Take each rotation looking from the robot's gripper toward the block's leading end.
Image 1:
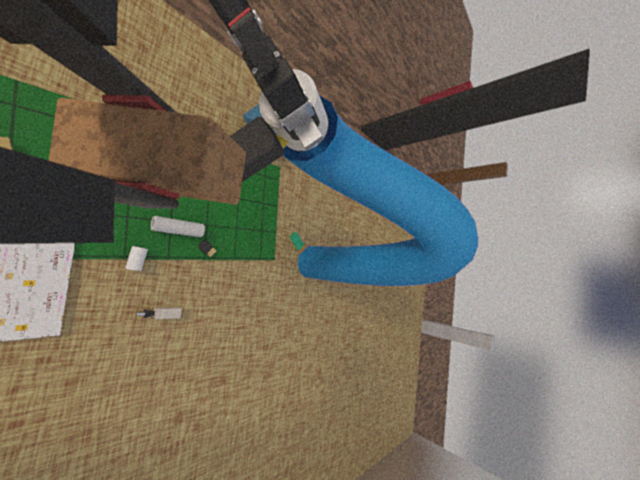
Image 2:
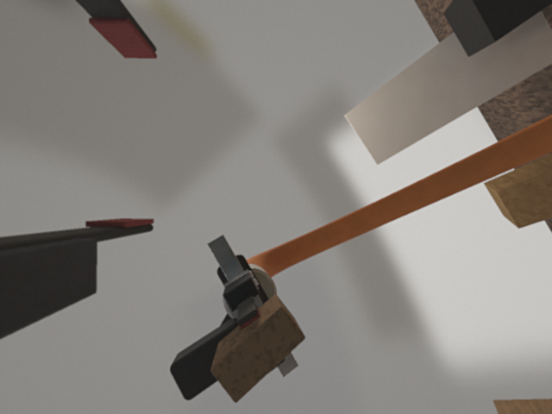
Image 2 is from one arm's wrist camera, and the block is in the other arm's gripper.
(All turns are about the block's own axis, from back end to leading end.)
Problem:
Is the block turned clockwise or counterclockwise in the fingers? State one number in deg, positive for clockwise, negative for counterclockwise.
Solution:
8
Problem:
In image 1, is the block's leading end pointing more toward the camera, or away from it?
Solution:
Away
